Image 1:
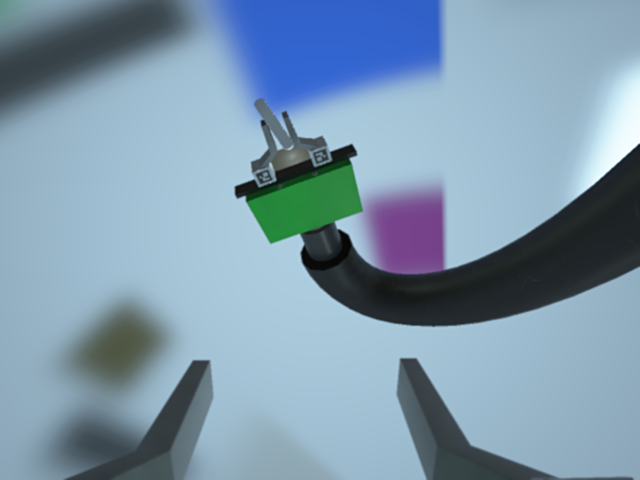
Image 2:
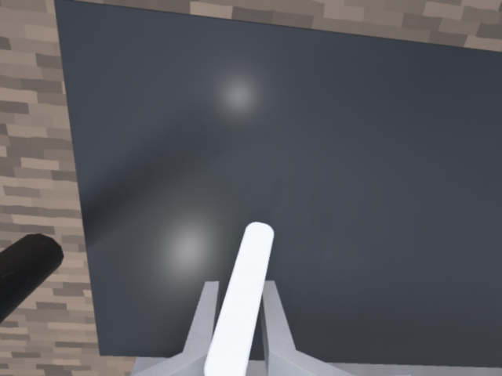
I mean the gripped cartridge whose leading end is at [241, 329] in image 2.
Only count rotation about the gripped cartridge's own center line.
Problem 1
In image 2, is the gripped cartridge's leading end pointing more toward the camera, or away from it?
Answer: Away
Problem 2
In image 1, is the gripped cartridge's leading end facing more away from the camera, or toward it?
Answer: Toward
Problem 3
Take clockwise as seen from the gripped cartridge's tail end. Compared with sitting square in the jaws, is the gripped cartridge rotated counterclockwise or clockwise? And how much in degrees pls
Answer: Clockwise, 15 degrees
